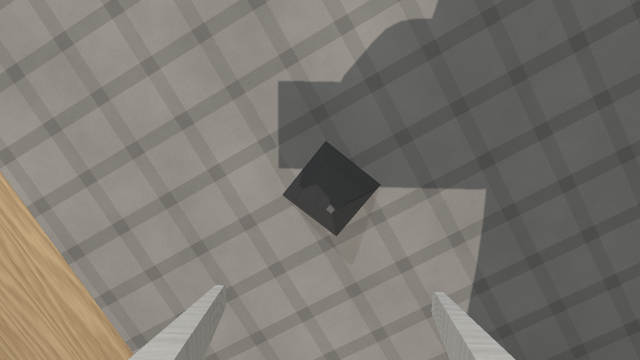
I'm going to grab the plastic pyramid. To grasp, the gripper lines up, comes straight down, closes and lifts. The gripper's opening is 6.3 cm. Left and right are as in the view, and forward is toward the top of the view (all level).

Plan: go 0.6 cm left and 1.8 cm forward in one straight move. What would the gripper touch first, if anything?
Nothing
